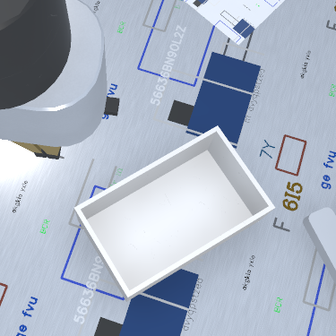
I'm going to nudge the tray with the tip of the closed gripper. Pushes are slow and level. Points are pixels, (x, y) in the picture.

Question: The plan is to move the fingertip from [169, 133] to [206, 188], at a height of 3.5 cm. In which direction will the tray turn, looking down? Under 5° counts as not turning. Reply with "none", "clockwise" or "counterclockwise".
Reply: clockwise
